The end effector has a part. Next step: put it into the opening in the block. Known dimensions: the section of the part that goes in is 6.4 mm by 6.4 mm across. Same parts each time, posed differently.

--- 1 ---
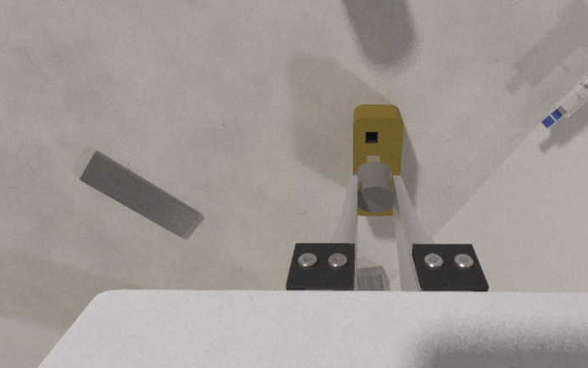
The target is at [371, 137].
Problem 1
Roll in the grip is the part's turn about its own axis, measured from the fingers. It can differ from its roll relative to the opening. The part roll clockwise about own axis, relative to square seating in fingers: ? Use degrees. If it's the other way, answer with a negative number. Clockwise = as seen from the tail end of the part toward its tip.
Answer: 0
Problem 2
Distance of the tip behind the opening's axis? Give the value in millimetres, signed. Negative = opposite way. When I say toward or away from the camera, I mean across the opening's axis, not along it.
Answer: 0.0
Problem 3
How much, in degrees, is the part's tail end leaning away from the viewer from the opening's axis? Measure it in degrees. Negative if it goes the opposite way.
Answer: 0
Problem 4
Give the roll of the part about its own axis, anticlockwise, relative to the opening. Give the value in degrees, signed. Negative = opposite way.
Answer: 0

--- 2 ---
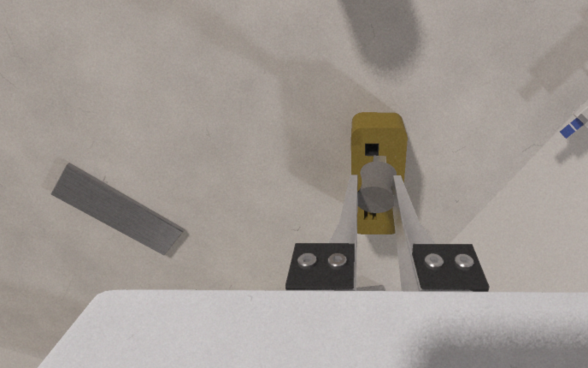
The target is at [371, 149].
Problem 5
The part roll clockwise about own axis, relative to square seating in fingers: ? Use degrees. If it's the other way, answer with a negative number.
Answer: 0
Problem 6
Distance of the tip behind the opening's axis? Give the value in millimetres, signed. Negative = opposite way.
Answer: 3.5
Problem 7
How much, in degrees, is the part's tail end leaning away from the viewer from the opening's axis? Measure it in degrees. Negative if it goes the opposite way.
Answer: 0
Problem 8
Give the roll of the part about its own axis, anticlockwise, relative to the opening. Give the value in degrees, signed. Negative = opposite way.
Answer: 0

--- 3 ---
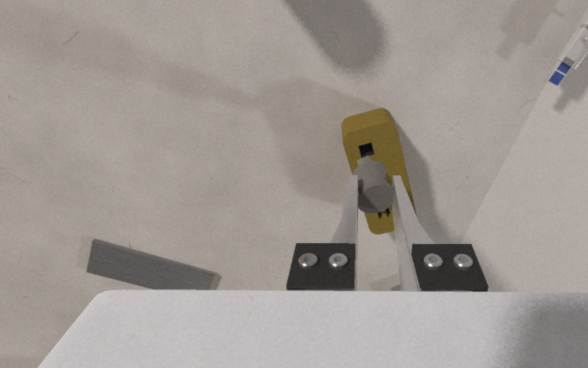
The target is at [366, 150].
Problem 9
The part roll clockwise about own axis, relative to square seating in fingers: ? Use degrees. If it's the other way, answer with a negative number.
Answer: -23
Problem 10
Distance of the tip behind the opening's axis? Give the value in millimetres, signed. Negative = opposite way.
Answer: 3.4
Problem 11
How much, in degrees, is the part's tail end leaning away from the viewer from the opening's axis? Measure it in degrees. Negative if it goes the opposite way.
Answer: 0
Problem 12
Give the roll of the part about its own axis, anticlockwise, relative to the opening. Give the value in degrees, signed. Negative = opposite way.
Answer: 8

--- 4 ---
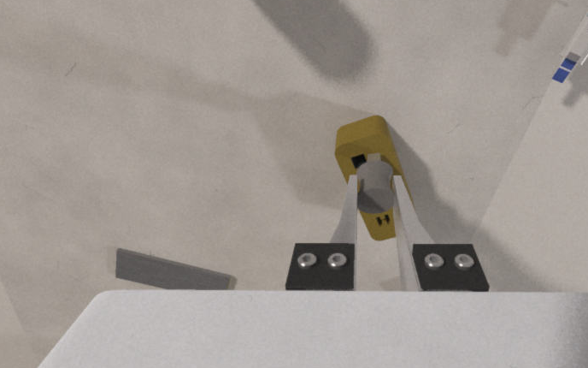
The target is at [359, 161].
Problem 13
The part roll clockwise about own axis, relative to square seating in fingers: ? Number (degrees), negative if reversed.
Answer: -11
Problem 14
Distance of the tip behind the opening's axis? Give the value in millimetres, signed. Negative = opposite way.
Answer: -2.3
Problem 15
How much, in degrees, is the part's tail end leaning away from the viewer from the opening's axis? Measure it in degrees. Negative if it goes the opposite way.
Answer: 1
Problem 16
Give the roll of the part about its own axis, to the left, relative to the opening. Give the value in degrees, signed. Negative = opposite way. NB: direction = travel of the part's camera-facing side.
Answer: -9

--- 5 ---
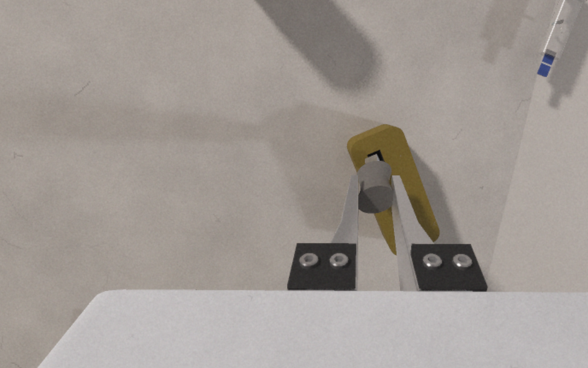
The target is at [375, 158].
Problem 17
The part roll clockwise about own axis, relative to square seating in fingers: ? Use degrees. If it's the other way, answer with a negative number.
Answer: -25
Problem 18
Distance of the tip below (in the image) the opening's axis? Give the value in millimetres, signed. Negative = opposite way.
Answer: 1.0
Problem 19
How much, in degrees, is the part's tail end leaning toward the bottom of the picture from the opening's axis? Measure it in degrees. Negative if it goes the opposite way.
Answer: 19
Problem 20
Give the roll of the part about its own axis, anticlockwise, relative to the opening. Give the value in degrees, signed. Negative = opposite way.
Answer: 4

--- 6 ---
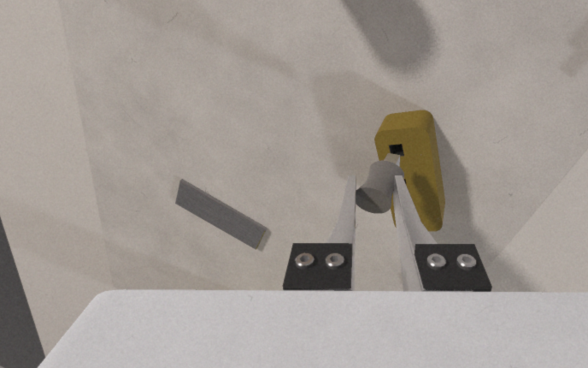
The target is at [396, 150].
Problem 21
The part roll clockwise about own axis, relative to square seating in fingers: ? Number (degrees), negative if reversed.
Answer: 0
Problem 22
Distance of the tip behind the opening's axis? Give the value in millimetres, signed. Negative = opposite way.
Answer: -1.7
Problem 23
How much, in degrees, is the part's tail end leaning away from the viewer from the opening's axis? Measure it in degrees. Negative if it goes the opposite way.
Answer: 2
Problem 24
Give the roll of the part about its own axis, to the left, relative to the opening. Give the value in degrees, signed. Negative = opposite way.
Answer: -14

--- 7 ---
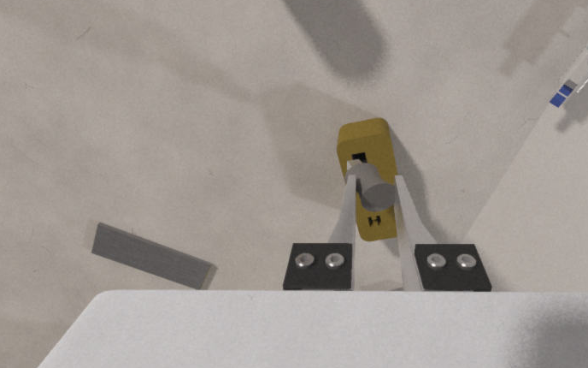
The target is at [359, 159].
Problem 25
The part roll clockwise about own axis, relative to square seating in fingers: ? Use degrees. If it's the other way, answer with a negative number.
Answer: -1
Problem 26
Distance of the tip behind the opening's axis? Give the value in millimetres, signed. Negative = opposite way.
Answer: -0.4
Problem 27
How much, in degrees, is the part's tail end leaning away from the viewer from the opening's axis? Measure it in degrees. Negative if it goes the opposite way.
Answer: -5
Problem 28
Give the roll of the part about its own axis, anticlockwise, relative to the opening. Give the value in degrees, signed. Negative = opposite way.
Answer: -13
